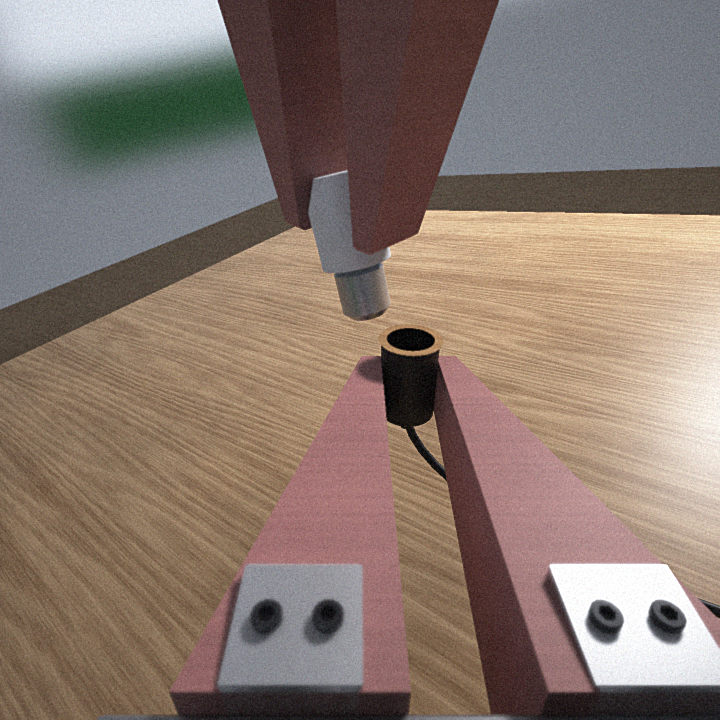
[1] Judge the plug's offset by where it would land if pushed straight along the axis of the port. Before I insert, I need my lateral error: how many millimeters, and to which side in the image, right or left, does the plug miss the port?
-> 12 mm, left
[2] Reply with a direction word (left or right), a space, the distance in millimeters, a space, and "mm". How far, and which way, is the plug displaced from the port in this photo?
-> left 12 mm
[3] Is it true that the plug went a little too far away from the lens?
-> No
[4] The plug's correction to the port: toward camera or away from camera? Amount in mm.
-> Away from camera, 3 mm.
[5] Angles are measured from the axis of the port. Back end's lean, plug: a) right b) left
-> b
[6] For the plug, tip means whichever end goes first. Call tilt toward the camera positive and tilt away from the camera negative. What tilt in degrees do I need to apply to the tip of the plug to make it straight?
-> -7°
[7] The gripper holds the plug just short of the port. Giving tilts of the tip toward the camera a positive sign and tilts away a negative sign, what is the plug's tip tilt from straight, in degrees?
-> +7°
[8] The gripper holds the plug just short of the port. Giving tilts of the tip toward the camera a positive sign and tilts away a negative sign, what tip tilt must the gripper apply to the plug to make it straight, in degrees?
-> -7°
